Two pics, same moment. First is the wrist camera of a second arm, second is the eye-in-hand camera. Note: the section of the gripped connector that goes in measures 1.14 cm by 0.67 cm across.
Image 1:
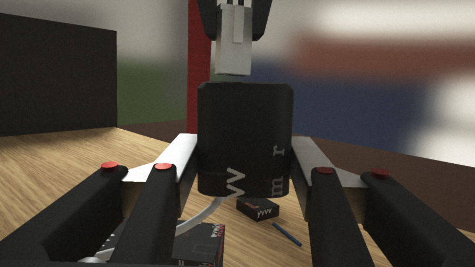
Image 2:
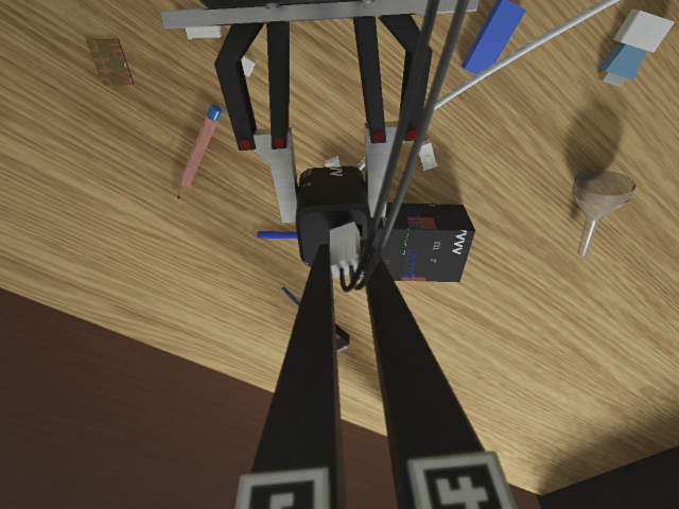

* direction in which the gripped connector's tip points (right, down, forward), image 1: [-0.05, 0.99, 0.10]
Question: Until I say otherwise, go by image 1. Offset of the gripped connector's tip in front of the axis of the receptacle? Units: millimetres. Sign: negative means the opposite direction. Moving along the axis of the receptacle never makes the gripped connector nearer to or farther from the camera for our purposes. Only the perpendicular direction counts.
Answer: +2.3
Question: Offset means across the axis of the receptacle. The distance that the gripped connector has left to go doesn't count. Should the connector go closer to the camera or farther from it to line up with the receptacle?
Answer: Farther
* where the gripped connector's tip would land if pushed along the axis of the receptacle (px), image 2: [344, 227]
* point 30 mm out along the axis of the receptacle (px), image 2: [354, 274]
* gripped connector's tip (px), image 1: [232, 75]
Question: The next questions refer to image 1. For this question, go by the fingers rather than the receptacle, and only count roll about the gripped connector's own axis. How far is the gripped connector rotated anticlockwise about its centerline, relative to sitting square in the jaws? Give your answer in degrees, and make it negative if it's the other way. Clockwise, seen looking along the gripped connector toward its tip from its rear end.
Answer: +18.6
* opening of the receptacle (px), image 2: [349, 231]
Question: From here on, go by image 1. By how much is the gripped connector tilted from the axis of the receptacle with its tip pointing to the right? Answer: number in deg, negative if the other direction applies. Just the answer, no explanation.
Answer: -1.8
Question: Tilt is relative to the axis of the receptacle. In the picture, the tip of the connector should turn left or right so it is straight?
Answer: right
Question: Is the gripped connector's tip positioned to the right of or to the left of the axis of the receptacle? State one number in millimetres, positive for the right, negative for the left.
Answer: +2.1
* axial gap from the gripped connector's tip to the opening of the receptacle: 2.6 mm
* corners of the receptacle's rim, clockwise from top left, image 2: [336, 225], [362, 224], [362, 236], [337, 238]
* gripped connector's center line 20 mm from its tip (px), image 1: [234, 18]
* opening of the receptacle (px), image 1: [226, 82]
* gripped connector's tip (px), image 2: [344, 230]
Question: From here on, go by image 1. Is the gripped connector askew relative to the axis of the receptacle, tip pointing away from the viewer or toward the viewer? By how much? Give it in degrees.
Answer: toward, 4.6 degrees
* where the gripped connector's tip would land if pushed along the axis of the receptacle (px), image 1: [232, 82]
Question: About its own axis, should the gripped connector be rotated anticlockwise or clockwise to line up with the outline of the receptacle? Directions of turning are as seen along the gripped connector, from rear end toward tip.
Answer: clockwise
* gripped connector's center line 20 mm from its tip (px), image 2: [346, 262]
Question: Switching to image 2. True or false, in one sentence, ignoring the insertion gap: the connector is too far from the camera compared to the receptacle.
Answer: False, it is not too far from the camera.
